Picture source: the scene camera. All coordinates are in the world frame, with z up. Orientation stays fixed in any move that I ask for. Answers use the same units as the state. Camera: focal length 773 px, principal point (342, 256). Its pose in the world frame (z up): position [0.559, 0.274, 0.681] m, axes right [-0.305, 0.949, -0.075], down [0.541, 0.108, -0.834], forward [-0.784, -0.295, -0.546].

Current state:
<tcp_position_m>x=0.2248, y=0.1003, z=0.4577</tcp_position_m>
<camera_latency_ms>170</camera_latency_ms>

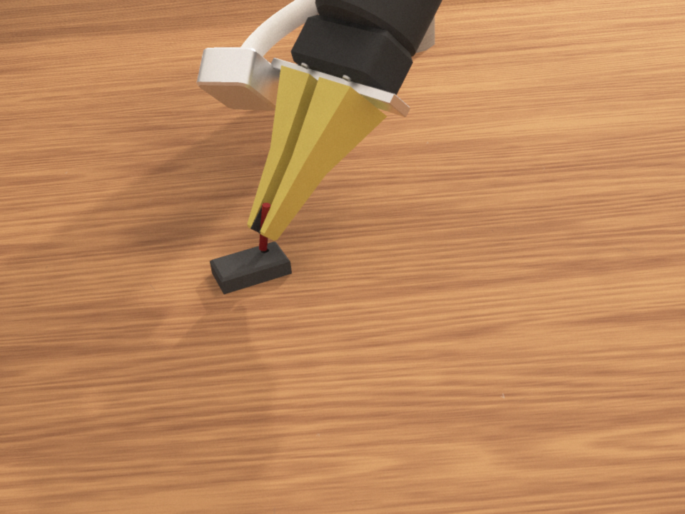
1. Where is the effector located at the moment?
x=0.2248, y=0.1003, z=0.4577
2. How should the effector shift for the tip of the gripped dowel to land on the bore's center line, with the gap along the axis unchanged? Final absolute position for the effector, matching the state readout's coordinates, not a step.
x=0.2242, y=0.1010, z=0.4577
